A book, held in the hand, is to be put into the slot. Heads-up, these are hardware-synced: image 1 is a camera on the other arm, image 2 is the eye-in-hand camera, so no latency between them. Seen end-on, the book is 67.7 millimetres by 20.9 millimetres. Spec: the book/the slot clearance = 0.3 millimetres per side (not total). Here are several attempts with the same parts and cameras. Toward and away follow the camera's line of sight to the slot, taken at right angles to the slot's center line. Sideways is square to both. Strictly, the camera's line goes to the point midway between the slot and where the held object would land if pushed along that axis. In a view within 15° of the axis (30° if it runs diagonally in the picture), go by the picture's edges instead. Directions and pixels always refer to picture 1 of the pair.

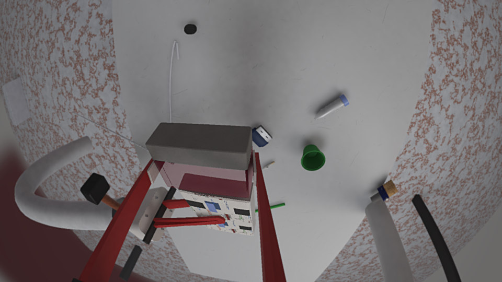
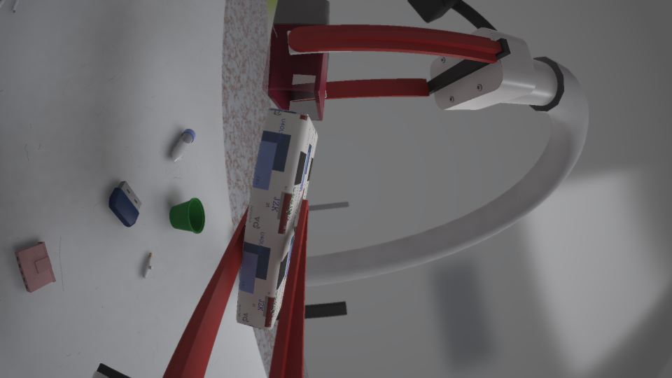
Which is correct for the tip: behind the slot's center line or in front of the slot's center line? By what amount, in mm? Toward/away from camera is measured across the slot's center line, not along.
In front, 1.5 mm
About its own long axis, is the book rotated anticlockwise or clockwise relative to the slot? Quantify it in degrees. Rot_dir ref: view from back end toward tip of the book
Anticlockwise, 2 degrees
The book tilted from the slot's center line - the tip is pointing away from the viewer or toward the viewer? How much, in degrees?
Toward, 5 degrees
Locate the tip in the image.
(214, 186)
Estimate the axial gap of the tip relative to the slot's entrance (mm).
8.6 mm

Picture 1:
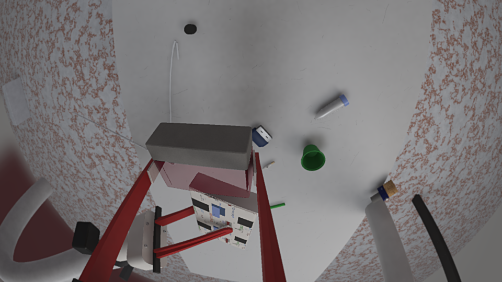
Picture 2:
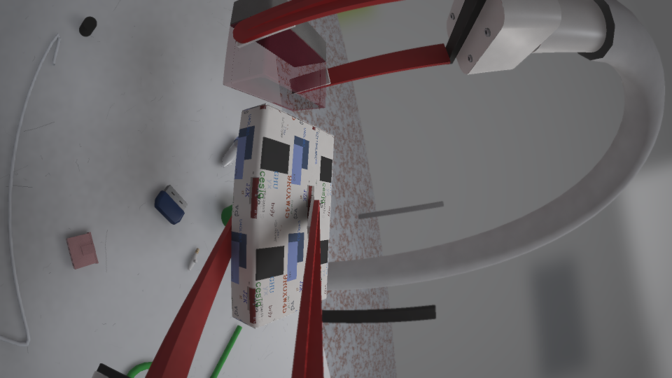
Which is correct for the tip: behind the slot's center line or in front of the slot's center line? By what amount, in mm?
In front, 6.2 mm
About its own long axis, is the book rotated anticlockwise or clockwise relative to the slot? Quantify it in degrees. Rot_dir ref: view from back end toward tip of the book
Anticlockwise, 11 degrees
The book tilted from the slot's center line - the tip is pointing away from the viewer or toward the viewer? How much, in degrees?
Toward, 3 degrees
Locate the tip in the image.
(225, 191)
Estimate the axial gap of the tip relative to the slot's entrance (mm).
14.0 mm

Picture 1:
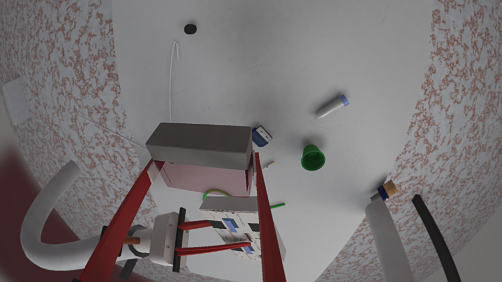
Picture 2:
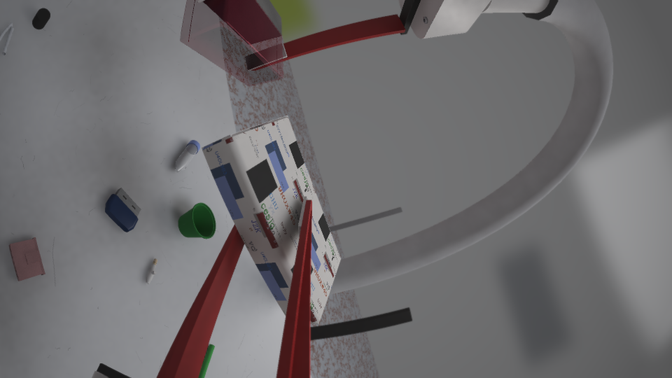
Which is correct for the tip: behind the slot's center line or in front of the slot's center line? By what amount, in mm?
In front, 5.2 mm
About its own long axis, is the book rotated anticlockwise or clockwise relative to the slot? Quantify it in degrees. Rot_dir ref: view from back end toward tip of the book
Anticlockwise, 7 degrees
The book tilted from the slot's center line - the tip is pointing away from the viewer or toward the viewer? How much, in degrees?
Away, 18 degrees
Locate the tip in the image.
(228, 203)
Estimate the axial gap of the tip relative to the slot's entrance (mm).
36.6 mm

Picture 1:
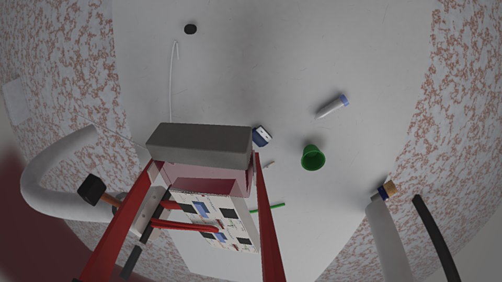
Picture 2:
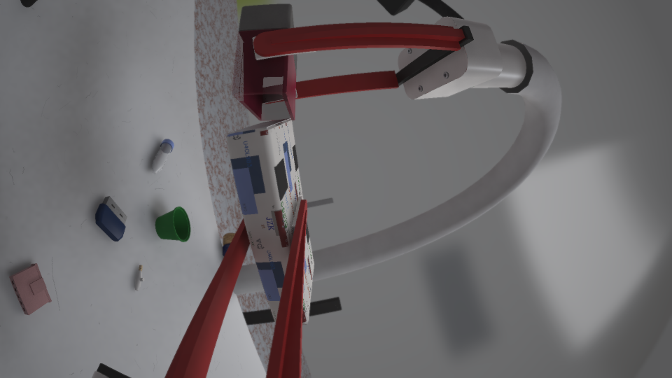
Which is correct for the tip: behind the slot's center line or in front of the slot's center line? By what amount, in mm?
Behind, 6.8 mm
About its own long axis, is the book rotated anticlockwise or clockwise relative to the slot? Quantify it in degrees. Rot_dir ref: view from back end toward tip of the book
Anticlockwise, 6 degrees
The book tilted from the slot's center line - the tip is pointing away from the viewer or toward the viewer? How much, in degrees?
Away, 14 degrees
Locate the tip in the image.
(199, 185)
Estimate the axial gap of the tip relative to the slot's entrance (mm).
10.7 mm
